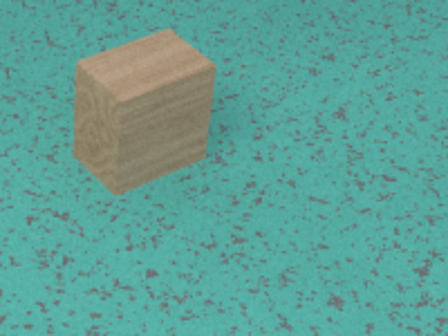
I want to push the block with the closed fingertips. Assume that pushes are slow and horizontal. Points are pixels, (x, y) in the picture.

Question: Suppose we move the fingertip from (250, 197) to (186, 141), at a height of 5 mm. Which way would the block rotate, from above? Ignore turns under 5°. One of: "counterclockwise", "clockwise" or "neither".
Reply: counterclockwise
